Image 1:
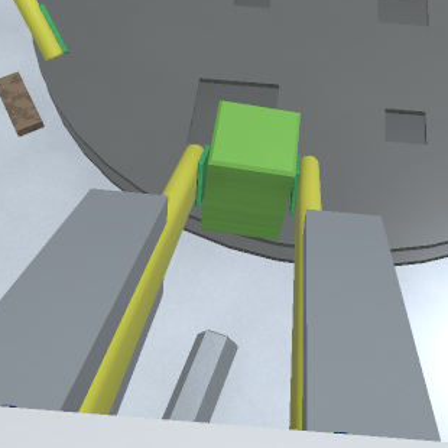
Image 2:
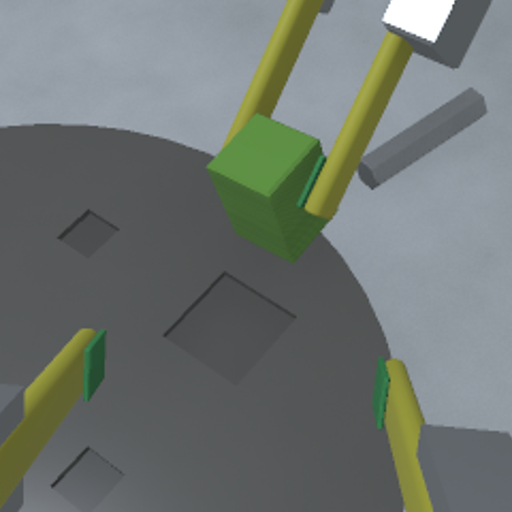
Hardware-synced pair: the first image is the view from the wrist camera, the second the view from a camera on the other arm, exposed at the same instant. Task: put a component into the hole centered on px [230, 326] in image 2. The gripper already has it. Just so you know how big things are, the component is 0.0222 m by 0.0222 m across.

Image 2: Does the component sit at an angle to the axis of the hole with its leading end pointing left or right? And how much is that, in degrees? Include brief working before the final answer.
Leading end at [287, 224]
30 mm back along its center line: [263, 156]
If it were straight, that would be at [280, 154]
The difference has a component of 16.6 px left
At about 3.72 px/mm, that's 16.6 / 3.72 = 4.5 mm
Its top leans asin(4.5 / 30) = 9° that way, so its leading end points right
Final answer: 9° right
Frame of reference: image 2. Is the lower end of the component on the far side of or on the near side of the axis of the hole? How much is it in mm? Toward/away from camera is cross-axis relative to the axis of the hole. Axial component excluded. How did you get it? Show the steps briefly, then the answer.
Image 2: leading end at [287, 224], hole at [230, 326]
Image 1: leading end at [243, 204], hole at [234, 112]
Let g be the gap along the axis, d the offset away from image 2's camera, and s the offset to the right in image 2
s ≈ 21.2 mm
In image 2 it looks 25.7 mm out along the axis: 0.53 g + 0.84 d - 0.07 s = 25.7
In image 1 it looks -27.2 mm out along the axis: 0.61 g - 0.63 d - 0.47 s = -27.2
Solving: g = 3.1 mm, d = 30.4 mm
Final answer: 30.4 mm to the far side
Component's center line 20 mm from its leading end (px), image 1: [251, 163]
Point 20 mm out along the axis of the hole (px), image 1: [232, 72]
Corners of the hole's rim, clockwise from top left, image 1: [199, 78], [279, 84], [271, 149], [186, 143]
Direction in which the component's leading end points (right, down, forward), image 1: [-0.18, 0.65, 0.74]
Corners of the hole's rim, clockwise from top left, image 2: [224, 270], [297, 316], [236, 386], [162, 335]
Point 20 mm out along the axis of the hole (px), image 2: [220, 286]
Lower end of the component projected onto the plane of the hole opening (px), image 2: [288, 230]
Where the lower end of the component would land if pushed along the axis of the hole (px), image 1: [243, 210]
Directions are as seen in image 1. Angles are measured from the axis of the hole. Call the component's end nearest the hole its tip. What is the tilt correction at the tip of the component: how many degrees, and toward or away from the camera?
4° away from the camera
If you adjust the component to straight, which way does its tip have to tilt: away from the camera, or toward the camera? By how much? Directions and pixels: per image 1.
Away from the camera, 4 degrees
